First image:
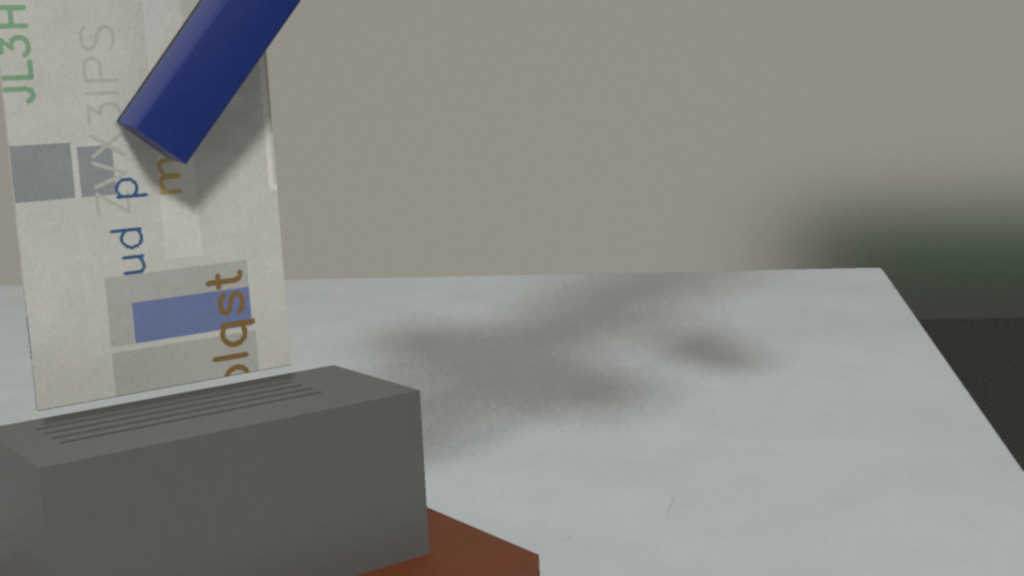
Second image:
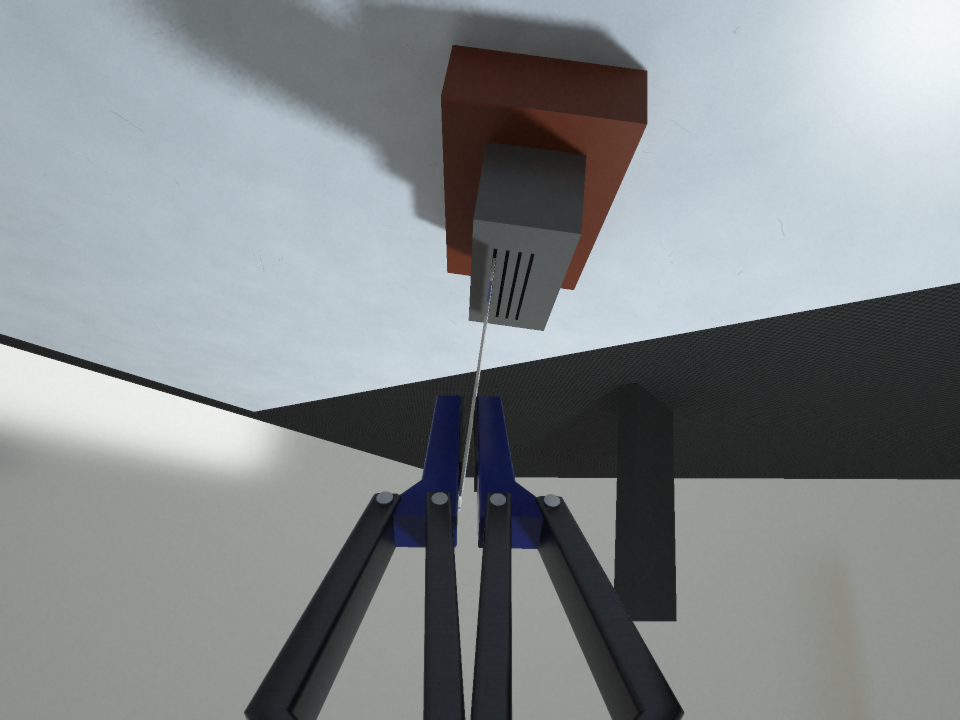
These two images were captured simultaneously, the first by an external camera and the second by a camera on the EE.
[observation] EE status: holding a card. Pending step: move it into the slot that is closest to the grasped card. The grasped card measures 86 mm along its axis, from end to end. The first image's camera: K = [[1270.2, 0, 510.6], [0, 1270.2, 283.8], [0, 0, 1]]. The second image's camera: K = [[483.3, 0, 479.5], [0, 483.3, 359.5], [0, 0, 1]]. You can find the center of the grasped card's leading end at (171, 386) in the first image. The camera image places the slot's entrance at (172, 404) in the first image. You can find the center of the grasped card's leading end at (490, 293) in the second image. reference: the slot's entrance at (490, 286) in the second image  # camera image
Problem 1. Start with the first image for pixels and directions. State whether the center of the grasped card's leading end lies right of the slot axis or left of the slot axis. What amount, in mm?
Right, 0.1 mm

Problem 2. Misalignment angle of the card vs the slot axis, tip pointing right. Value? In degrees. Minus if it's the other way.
+0.2
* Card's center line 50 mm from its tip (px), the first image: (148, 142)
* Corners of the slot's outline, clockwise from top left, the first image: (41, 427), (286, 382), (289, 383), (43, 429)
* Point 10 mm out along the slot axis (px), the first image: (167, 356)
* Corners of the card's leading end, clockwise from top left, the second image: (493, 259), (495, 259), (487, 321), (485, 320)
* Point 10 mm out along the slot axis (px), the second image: (487, 307)
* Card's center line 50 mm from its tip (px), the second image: (473, 407)
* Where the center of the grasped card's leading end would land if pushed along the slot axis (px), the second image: (491, 286)
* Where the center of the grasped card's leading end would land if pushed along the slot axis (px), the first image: (172, 404)
